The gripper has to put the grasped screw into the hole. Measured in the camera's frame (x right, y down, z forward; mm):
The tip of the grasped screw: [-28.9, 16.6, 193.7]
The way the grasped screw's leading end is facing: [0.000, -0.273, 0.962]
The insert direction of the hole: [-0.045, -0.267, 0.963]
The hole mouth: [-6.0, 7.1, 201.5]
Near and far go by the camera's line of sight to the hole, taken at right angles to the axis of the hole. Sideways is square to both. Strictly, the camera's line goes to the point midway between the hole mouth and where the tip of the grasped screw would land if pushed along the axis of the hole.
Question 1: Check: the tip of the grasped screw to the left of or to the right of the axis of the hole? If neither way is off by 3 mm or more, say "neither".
Left
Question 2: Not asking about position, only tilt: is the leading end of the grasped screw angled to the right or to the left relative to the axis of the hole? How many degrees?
Right, 2 degrees
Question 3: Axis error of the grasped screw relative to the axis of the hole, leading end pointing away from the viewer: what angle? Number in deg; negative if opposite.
-1
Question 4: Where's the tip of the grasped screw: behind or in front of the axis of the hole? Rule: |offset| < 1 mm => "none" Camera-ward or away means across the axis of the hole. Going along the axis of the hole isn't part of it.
Behind
